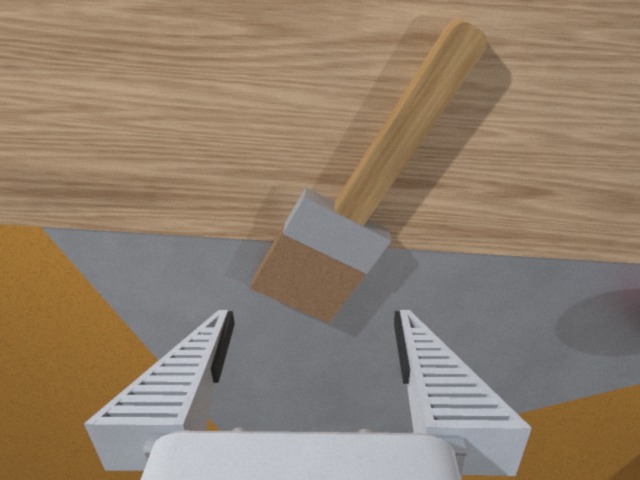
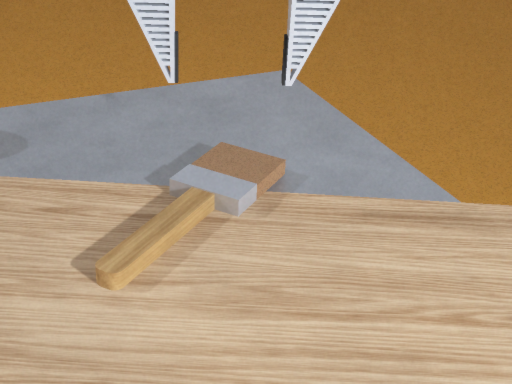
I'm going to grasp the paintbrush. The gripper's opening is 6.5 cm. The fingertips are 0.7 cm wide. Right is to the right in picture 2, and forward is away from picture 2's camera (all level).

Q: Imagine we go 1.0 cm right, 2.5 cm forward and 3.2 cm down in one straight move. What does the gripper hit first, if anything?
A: Nothing
